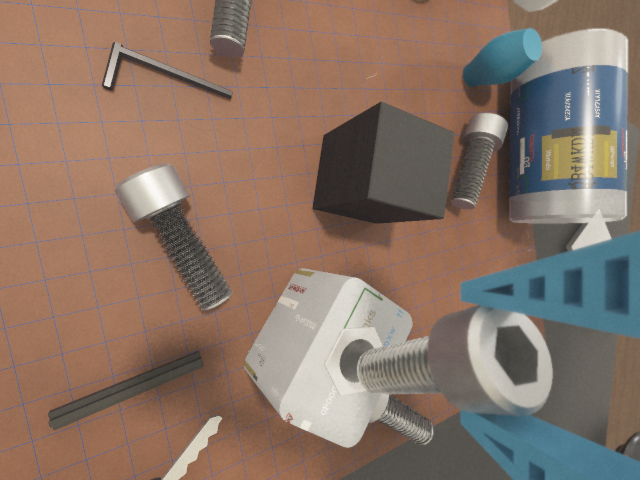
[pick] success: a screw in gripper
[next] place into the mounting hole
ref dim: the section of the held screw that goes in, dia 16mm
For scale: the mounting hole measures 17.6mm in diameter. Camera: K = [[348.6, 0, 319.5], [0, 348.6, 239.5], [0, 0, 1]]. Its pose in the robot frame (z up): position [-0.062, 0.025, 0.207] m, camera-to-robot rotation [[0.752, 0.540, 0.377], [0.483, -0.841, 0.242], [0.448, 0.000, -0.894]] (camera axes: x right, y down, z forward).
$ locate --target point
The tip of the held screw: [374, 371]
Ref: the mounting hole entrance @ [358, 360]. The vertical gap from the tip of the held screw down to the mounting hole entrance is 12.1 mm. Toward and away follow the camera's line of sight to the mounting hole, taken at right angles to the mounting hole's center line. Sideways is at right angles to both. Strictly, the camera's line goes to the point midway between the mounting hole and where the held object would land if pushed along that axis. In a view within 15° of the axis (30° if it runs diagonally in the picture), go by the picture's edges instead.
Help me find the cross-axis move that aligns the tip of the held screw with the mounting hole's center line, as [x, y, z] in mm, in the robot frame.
[0.6, 0.4, 0.0]
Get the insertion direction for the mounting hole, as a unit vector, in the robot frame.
[0.00, 0.00, -1.00]
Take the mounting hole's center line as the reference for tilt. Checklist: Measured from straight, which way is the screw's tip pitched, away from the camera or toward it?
The tip is pitched 14° away from the camera.
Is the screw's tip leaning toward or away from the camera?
It's leaning away from the camera.
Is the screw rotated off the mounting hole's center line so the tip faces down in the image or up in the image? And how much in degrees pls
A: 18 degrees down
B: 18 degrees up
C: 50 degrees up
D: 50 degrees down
A
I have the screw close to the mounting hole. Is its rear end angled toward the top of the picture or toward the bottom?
Top
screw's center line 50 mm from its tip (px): [476, 358]
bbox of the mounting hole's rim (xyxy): [339, 339, 376, 382]
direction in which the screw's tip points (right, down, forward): [-0.39, 0.38, 0.84]
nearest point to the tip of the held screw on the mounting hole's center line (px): [376, 370]
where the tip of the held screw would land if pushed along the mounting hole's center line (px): [356, 361]
